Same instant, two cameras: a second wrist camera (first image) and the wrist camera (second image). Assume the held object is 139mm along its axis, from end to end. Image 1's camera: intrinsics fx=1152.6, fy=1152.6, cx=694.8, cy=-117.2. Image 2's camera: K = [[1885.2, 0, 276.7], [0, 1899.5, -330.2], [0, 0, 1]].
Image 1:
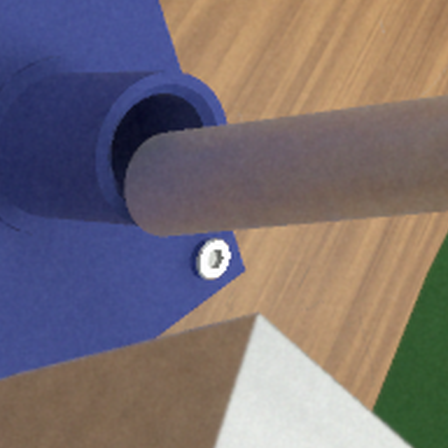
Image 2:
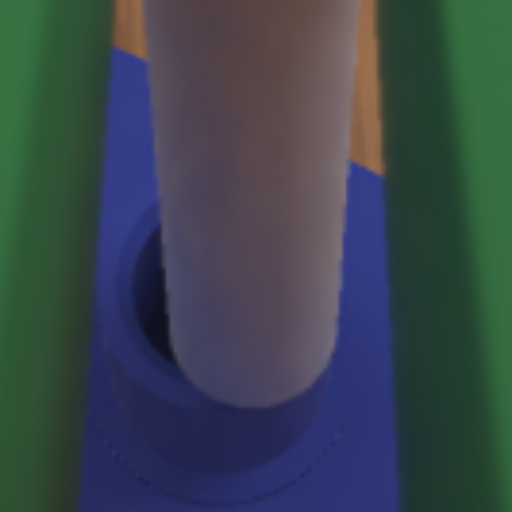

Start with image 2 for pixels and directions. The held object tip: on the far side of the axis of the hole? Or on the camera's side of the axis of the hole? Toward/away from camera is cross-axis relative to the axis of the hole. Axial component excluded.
camera's side
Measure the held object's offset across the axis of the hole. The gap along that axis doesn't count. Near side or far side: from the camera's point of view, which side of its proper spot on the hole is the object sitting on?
Near side
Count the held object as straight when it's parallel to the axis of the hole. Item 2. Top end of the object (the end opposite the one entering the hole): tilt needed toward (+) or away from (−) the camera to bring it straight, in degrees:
8°
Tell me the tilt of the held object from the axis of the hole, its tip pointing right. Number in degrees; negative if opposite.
1
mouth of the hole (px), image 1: (165, 148)
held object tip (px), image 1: (167, 183)
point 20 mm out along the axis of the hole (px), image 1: (290, 153)
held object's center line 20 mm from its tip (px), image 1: (304, 168)
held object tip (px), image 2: (253, 323)
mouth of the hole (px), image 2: (219, 281)
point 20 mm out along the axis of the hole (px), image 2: (218, 179)
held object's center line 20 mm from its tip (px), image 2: (252, 183)
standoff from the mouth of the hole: 0.9 mm
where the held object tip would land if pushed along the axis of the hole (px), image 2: (253, 327)
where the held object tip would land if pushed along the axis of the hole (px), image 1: (162, 183)
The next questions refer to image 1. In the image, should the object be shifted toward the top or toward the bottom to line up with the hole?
Toward the top
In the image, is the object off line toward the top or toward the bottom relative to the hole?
Toward the bottom
